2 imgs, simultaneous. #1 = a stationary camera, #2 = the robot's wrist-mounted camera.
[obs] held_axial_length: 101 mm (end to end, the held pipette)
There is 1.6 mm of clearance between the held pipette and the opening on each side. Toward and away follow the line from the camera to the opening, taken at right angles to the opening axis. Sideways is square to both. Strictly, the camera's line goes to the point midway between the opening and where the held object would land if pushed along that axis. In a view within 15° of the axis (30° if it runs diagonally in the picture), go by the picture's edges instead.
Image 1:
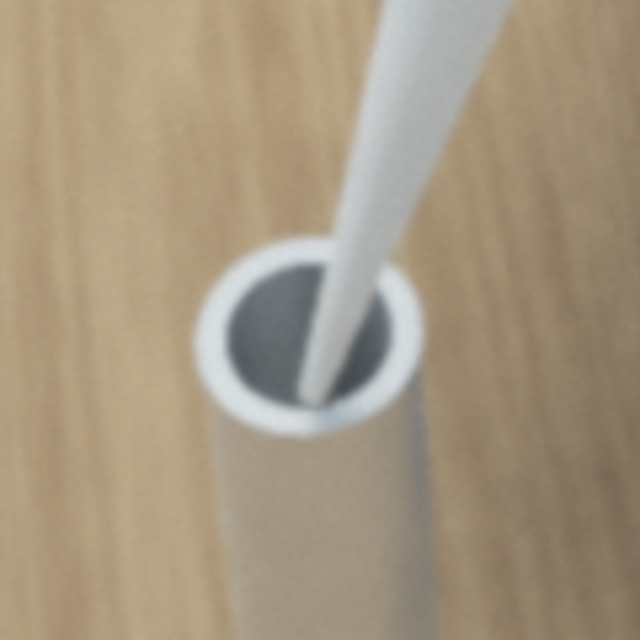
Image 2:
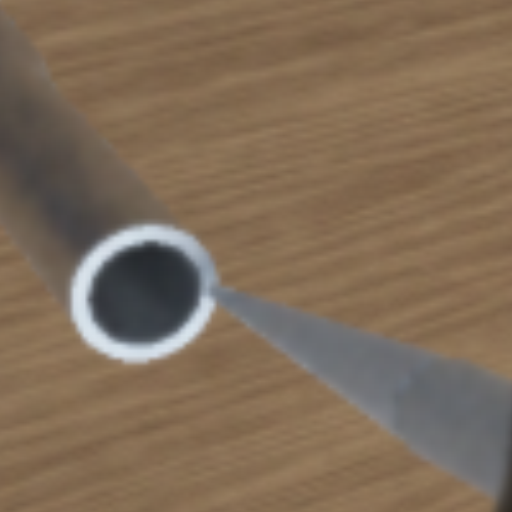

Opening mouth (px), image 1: (309, 334)
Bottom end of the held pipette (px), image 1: (312, 395)
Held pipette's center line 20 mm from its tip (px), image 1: (375, 209)
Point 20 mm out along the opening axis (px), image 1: (290, 146)
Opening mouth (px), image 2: (145, 294)
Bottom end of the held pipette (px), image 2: (214, 291)
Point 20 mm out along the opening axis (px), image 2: (222, 386)
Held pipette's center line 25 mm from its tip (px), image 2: (317, 343)
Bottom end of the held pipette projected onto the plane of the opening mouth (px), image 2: (205, 281)
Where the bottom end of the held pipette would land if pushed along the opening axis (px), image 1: (314, 416)
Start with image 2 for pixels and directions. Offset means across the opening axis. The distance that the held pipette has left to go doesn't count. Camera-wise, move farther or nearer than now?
Nearer
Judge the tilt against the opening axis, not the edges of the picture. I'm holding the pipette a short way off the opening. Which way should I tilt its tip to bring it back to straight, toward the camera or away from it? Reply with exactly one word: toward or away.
toward
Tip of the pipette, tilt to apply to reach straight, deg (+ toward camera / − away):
11°
